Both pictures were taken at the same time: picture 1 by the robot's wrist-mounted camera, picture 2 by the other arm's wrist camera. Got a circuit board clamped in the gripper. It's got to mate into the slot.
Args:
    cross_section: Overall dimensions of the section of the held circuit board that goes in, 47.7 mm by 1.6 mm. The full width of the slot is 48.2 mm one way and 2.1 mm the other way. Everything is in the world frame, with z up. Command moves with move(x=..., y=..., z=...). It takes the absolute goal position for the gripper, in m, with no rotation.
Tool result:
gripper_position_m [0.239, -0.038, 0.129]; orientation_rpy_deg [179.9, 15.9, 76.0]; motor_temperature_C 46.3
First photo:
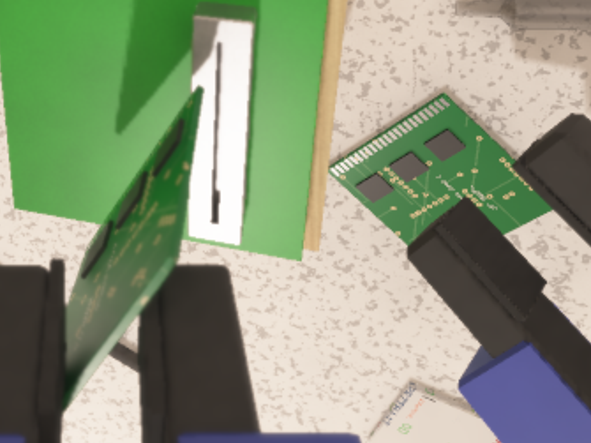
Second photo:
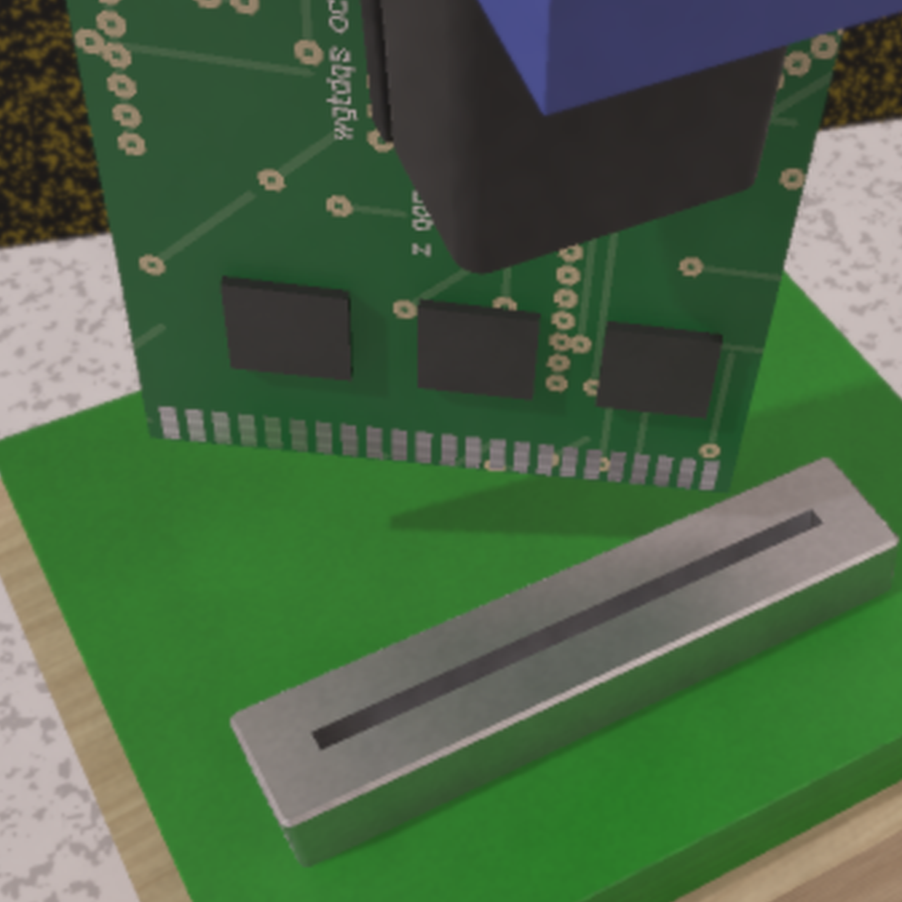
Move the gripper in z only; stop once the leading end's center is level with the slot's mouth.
move(x=0.239, y=-0.038, z=0.120)
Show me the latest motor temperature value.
46.3 C
